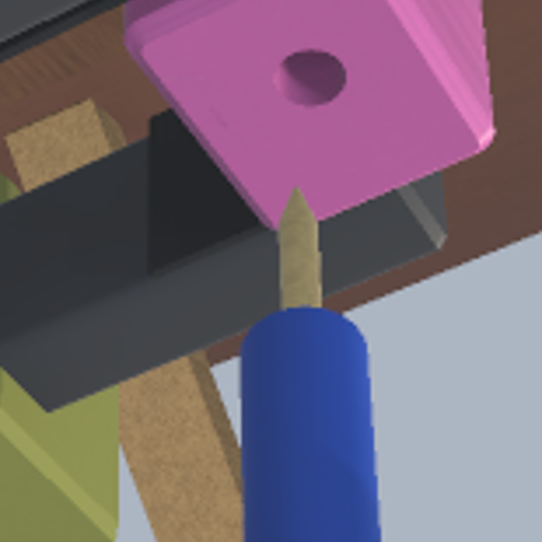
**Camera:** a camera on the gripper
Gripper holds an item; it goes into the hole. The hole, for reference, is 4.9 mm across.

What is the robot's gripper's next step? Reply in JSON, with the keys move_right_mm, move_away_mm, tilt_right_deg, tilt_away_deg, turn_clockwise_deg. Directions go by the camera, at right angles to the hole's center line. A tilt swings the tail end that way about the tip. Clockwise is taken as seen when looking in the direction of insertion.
{"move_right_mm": 1.3, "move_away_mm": -1.3, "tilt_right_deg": 0, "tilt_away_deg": 6, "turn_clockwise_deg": 0}
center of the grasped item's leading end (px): [296, 188]
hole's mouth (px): [310, 78]
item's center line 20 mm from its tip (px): [305, 394]
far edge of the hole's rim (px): [311, 106]
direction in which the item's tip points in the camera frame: [-0.04, -0.79, 0.61]
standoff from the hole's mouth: 9 mm
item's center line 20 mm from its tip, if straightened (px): [305, 417]
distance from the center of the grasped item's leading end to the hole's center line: 2 mm
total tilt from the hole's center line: 6°
